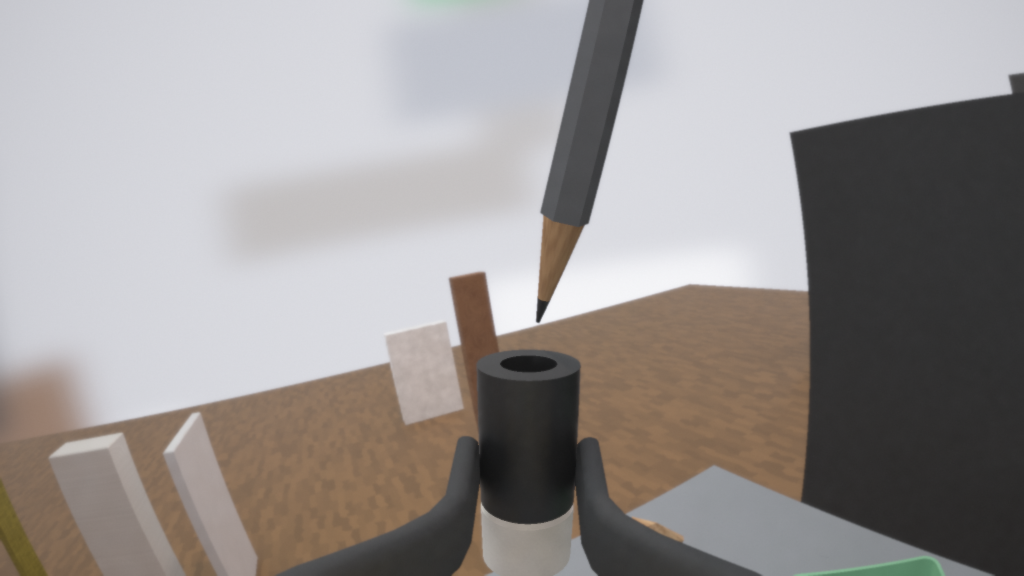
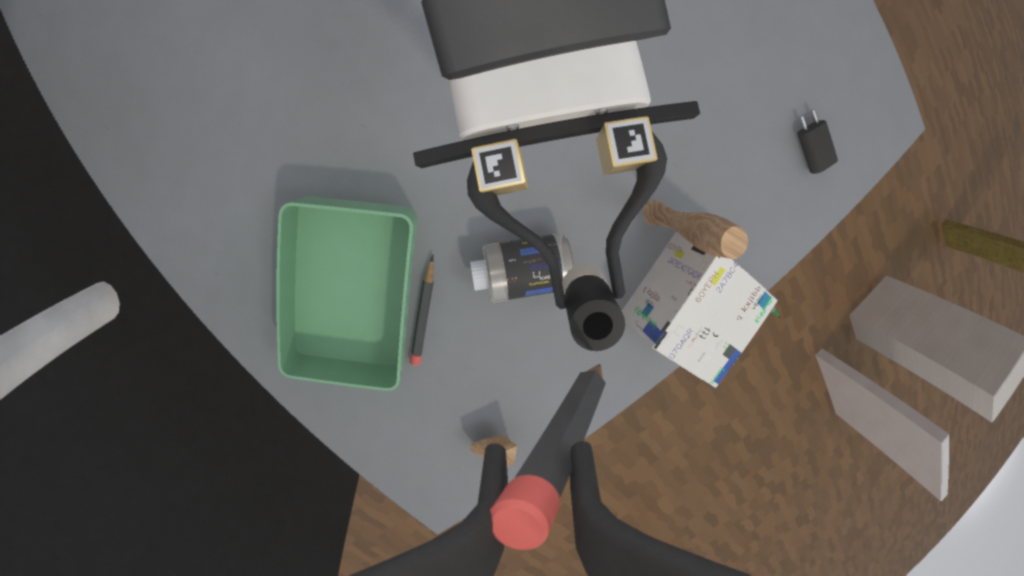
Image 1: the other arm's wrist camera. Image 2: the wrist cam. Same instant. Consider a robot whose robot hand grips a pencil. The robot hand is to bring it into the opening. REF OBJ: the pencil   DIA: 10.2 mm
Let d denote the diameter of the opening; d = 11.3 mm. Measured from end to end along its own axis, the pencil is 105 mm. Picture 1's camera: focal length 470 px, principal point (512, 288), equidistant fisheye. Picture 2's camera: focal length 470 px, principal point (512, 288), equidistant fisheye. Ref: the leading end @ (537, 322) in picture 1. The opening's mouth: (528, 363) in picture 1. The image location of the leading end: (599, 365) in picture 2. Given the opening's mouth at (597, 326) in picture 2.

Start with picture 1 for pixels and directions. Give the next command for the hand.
Swing the pencil's back end 12.6 degrees left and 15.0 degrees farther from the camera, pivoting on its leading end. Move the pencil 2 mm left and 13 mm closer to the camera. Then push it straight in.

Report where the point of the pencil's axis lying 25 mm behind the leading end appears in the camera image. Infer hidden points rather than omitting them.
(565, 214)

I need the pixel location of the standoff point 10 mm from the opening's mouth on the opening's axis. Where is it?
(528, 313)

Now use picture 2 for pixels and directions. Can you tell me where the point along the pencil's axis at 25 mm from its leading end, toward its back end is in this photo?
(589, 385)

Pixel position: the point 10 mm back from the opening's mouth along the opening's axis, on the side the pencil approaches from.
(601, 337)

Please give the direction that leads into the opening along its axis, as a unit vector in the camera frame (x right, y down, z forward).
[0.04, -0.31, 0.95]

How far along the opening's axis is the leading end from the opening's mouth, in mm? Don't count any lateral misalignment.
5 mm

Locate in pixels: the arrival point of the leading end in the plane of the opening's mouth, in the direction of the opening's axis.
(597, 358)

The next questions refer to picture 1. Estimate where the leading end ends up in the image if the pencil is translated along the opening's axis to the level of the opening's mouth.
(537, 345)

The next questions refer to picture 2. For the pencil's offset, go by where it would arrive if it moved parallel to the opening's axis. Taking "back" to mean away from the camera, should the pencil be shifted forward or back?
forward

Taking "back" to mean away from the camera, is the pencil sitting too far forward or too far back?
too far back
